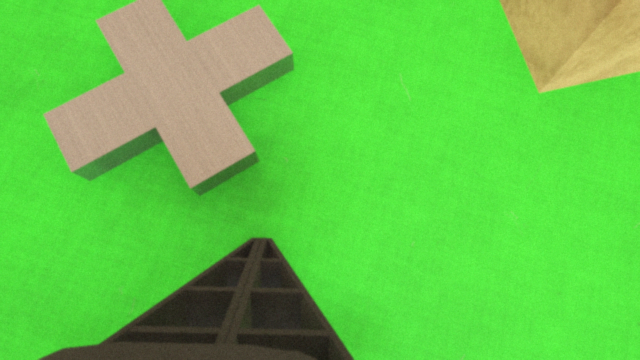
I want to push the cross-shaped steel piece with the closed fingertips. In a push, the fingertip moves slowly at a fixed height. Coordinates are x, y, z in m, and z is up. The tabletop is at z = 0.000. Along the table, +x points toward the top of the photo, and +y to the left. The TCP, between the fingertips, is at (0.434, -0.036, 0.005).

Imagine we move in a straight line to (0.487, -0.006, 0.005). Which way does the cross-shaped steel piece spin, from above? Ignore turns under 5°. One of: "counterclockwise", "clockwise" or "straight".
straight

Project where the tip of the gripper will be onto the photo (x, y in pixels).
(195, 126)

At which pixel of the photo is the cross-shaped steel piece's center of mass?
(177, 90)

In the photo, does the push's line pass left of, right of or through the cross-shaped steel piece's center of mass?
Through it
